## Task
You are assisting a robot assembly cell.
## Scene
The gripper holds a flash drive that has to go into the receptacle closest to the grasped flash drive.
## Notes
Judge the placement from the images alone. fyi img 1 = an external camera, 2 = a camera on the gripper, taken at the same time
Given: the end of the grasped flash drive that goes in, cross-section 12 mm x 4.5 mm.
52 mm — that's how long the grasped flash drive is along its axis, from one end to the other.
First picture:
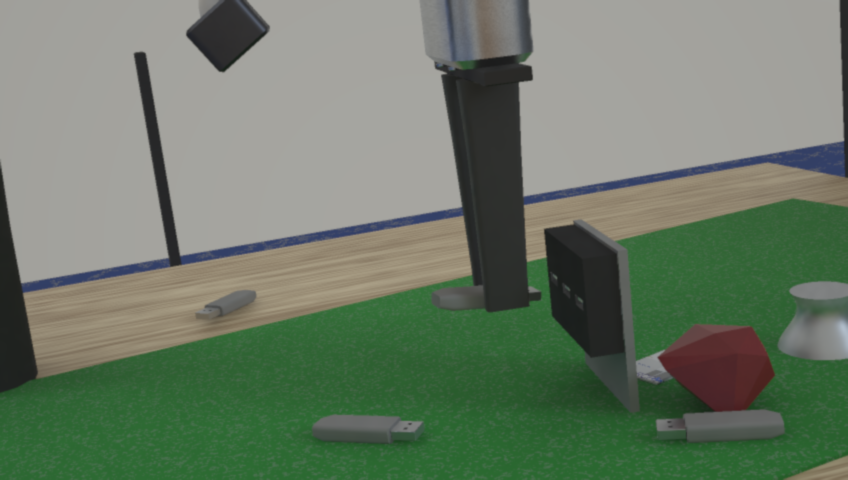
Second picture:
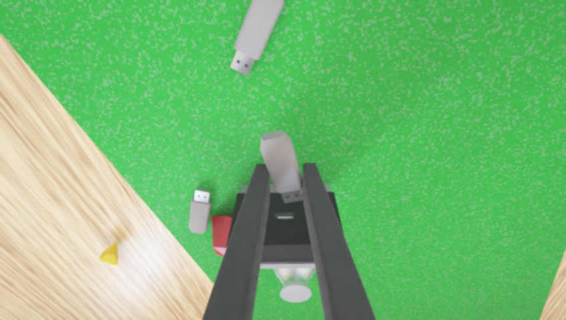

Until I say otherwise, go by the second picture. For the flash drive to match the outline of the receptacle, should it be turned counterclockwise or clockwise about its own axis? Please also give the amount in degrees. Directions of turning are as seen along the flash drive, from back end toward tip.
0°
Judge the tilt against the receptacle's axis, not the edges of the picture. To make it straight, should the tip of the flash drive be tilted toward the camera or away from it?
The tip should be tilted 8° toward the camera.
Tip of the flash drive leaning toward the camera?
No
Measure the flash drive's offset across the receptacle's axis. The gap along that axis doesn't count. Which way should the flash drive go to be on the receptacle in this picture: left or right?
left
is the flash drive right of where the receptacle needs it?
yes
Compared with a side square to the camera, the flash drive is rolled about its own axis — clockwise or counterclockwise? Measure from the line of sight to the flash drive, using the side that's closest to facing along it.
Clockwise
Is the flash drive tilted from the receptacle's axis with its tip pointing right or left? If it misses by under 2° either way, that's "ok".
Right
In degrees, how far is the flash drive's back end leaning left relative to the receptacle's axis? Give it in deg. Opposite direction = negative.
12
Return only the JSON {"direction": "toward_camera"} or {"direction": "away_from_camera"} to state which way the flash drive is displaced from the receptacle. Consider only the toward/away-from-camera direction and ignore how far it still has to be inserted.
{"direction": "away_from_camera"}
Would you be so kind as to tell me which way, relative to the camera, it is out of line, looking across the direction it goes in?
Away from the camera
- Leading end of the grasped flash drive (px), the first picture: (536, 293)
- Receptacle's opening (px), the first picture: (566, 290)
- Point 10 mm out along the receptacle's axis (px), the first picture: (545, 293)
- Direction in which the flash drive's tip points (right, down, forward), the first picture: [0.94, -0.05, 0.34]
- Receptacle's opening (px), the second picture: (285, 215)
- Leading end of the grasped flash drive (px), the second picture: (293, 199)
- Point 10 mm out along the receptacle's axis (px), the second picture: (285, 204)
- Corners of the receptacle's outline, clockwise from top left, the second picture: (275, 212), (294, 212), (294, 218), (275, 218)
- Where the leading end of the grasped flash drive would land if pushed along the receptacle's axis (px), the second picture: (293, 214)
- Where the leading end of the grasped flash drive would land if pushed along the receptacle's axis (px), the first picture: (563, 289)
